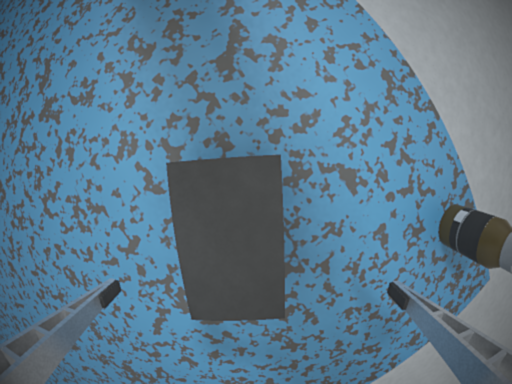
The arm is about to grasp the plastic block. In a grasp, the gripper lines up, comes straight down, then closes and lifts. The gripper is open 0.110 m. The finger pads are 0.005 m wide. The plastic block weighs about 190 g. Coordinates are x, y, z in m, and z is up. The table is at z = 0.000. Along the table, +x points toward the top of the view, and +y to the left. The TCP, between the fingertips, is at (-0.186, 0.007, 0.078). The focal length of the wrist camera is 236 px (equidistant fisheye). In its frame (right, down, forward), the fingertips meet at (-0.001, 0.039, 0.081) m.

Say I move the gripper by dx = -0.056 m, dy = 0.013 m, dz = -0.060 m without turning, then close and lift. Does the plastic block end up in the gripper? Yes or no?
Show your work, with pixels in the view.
Open fingertips: (161, 307) and (314, 311)
Their height above the table: 0.018 m
Way in: clear.
Between the pads: nothing. They close 0.006 m to the side of it.
Answer: No
